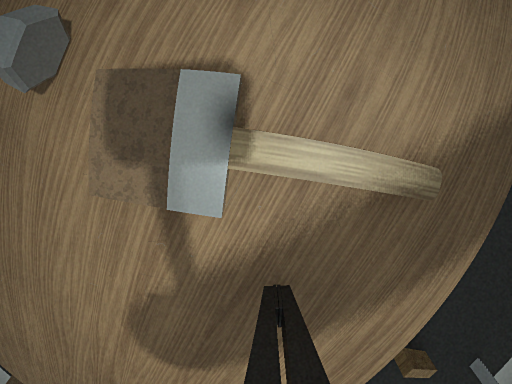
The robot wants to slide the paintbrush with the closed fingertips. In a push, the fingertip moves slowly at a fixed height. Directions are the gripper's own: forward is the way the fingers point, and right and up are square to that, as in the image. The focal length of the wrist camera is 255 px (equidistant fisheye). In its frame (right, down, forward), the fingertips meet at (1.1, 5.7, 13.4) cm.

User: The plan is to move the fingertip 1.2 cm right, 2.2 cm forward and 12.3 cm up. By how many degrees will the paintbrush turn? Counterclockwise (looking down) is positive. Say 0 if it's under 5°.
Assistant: 43
